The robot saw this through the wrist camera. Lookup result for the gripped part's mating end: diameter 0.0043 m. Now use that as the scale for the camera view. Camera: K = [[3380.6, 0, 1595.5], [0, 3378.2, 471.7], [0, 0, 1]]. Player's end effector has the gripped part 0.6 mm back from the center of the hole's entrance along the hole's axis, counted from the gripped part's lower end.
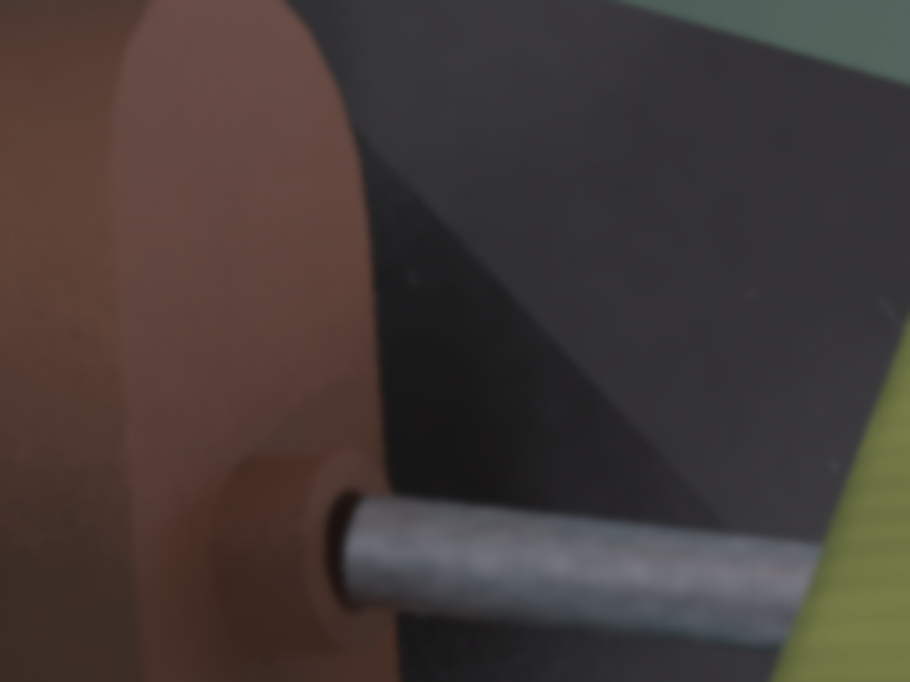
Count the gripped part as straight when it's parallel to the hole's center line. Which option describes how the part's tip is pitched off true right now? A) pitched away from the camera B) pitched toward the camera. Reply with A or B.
B

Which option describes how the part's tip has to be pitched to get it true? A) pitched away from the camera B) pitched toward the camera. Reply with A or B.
A

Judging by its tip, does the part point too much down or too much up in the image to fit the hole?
up

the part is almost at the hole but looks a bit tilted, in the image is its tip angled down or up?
its tip is angled up.

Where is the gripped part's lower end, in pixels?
(368, 550)

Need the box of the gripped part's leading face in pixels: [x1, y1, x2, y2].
[345, 495, 390, 606]

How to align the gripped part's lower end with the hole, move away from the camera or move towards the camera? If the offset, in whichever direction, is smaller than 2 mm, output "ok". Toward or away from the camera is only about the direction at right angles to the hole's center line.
ok

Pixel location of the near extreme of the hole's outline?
(324, 553)

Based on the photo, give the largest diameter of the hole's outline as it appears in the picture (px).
121

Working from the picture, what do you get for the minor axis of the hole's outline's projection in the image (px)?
58

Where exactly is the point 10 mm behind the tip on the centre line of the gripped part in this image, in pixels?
(625, 579)

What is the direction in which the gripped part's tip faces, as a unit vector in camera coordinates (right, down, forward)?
[-0.99, -0.11, 0.03]

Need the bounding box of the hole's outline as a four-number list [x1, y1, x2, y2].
[324, 491, 383, 612]

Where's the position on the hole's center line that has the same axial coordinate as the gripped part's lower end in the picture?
(368, 550)

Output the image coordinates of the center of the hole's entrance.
(354, 551)

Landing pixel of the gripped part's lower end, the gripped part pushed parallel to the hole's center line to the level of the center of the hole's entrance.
(354, 551)

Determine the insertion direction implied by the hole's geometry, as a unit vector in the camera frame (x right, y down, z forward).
[-0.99, 0.06, 0.12]
